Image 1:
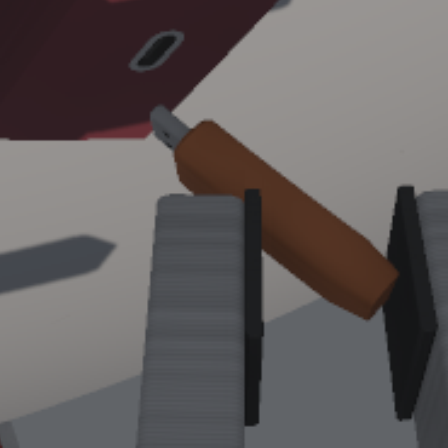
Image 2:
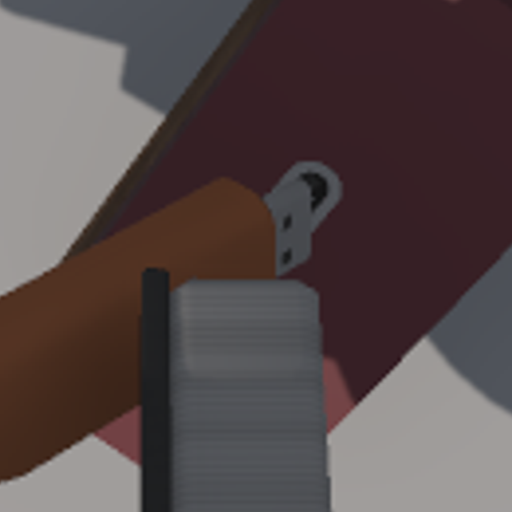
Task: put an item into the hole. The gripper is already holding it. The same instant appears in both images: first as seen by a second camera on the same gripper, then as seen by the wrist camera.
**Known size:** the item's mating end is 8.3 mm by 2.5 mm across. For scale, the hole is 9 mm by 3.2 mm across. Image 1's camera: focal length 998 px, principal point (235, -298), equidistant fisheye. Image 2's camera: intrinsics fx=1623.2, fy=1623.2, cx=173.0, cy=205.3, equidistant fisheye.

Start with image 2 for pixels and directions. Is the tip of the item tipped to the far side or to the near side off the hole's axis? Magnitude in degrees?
Near side, 14°
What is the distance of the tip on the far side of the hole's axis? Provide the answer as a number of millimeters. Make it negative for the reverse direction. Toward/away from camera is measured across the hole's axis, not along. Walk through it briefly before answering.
Image 2: tip at (302, 218), hole at (295, 207)
Image 1: tip at (157, 120), hole at (156, 51)
Let g be the gap along the axis, d the offset away from image 2's camera, and s the offset to the right in image 2
s ≈ 1.0 mm
In image 2 it looks 0.6 mm out along the axis: 0.54 g + 0.84 d - 0.01 s = 0.6
In image 1 it looks 9.4 mm out along the axis: 0.89 g - 0.42 d - 0.16 s = 9.4
Solving: g = 8.5 mm, d = -4.7 mm
Final answer: -4.7
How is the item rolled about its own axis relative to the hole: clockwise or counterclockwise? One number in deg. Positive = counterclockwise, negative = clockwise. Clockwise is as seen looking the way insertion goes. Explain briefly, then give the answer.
Across its tip, its midline runs from (292, 212) to (313, 224)
Matched to the hole, that would run from (293, 207) to (311, 229)
So it's rolled about 31° counterclockwise
Final answer: 31
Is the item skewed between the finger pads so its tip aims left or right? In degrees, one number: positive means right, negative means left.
48
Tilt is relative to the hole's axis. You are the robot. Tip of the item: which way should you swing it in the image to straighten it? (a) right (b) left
b
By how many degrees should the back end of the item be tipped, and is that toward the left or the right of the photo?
28°, toward the right.
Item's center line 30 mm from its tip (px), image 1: (323, 253)
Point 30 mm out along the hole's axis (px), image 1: (218, 246)
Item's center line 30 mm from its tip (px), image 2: (33, 375)
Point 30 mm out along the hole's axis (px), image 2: (207, 398)
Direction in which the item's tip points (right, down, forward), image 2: [0.73, -0.40, 0.55]
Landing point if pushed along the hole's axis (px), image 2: (323, 171)
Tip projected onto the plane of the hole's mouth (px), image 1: (142, 68)
